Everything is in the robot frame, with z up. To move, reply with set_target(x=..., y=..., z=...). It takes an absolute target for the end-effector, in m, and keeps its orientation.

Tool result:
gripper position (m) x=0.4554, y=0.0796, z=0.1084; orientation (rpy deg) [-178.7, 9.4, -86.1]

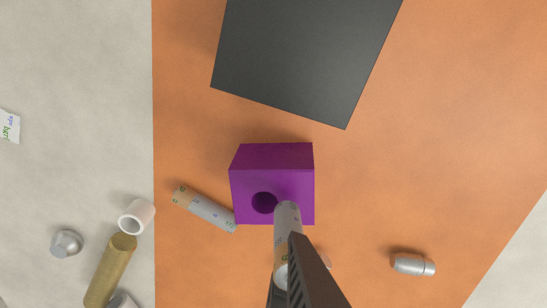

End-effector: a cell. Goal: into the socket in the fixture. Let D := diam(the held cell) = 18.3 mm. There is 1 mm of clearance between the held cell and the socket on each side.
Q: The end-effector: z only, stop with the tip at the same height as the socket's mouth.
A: set_target(x=0.4554, y=0.0796, z=0.0964)
